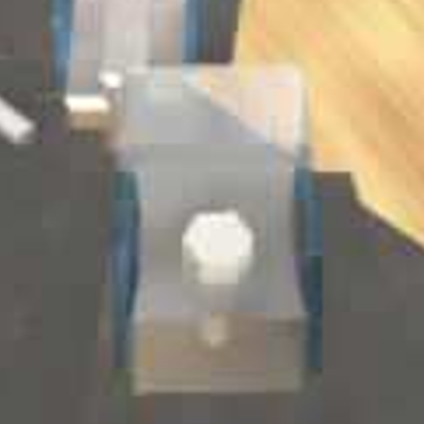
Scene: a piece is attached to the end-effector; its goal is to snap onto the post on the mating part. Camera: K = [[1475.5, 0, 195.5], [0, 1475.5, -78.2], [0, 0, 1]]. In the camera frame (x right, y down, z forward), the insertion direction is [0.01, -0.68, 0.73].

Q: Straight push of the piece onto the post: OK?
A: Not yet. Shift the piece 10.6 mm left. Then push it straight on.
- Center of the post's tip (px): (124, 119)
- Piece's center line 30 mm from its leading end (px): (217, 339)
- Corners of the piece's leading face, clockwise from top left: (118, 64), (304, 62), (295, 177), (123, 179)
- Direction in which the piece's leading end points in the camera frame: [-0.02, -0.68, 0.73]
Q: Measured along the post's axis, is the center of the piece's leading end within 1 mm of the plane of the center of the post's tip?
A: Yes
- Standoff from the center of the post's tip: 0.4 mm
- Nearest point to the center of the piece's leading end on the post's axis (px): (124, 122)
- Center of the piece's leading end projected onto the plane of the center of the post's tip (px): (210, 120)
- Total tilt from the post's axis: 1°
